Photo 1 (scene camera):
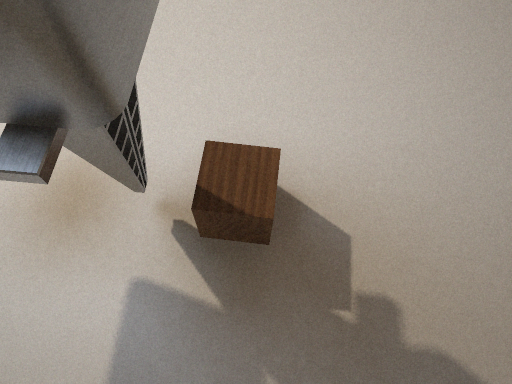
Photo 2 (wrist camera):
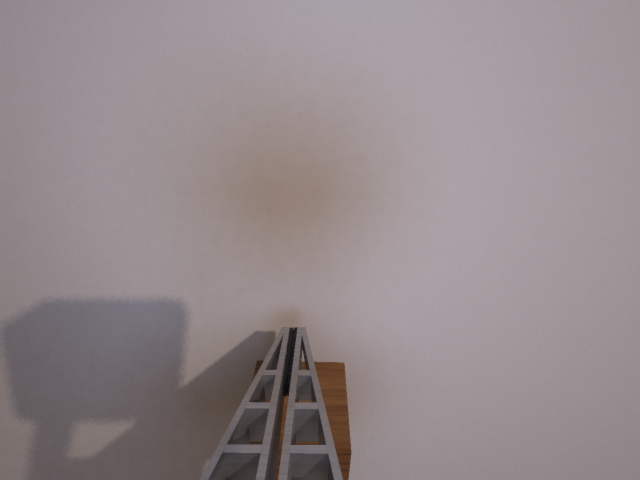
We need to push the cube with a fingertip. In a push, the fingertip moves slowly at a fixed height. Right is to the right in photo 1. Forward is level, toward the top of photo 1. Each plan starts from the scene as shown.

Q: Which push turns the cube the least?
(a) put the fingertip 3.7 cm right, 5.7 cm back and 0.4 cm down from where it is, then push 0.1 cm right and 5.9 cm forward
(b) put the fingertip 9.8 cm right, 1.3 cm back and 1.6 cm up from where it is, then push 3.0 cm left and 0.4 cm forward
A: (b)

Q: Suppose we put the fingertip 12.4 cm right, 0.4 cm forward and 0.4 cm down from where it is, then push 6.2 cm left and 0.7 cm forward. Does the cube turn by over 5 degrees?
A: Yes.

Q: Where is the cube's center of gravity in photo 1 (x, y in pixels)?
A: [238, 194]

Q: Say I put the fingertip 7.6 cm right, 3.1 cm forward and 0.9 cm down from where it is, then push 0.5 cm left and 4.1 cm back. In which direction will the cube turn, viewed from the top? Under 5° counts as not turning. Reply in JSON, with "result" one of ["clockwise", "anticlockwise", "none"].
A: {"result": "clockwise"}

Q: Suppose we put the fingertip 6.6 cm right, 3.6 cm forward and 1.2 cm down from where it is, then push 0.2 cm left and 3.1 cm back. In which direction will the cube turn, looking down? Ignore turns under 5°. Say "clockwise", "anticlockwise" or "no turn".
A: clockwise

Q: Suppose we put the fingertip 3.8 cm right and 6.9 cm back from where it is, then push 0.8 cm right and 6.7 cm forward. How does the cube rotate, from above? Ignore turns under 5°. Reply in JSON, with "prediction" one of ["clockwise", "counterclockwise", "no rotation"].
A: {"prediction": "clockwise"}
